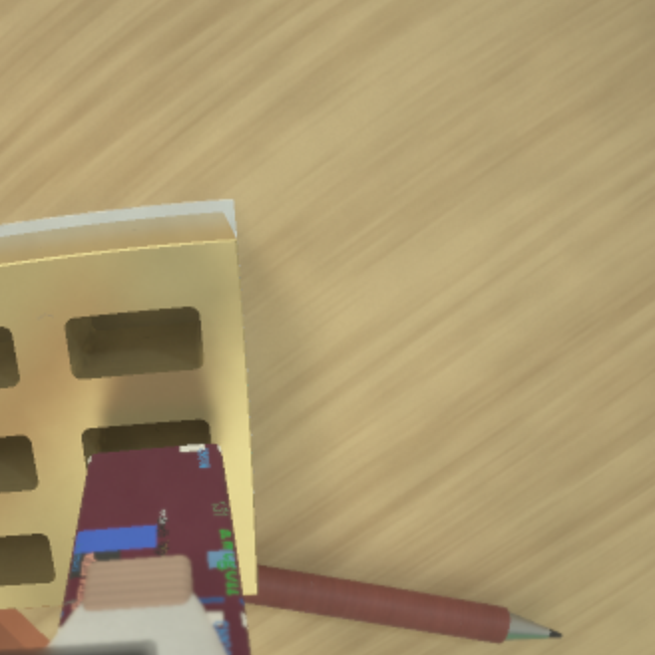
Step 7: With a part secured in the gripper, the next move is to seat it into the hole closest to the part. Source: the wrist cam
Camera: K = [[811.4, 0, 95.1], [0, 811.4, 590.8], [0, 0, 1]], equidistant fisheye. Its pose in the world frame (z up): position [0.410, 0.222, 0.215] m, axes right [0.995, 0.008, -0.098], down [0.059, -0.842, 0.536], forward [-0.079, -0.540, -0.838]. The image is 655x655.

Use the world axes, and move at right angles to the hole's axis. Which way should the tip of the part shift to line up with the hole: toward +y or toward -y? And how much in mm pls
0.2 mm -y
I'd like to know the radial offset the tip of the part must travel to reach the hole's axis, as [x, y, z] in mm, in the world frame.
[-2.4, -0.2, 0.0]
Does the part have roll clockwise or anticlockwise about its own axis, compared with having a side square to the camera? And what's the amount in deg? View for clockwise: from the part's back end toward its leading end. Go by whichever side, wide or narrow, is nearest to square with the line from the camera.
6° anticlockwise
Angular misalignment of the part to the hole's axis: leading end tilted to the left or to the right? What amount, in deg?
2° left
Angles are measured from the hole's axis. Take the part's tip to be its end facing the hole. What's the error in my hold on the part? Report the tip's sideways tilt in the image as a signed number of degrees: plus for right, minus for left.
-2°
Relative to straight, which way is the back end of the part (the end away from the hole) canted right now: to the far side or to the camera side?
Far side
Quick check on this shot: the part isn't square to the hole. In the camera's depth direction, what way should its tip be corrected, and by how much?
Away from the camera, 2°
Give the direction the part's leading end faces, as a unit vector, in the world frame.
[-0.03, 0.03, -1.00]
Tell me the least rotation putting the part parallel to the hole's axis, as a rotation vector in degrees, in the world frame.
[-2, -2, 0]
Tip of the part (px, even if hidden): (157, 474)
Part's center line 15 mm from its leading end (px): (156, 510)
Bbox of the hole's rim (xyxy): [80, 418, 213, 485]
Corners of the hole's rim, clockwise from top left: (80, 429), (209, 418), (213, 476), (88, 485)
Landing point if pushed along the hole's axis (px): (159, 452)
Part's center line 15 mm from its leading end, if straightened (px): (154, 508)
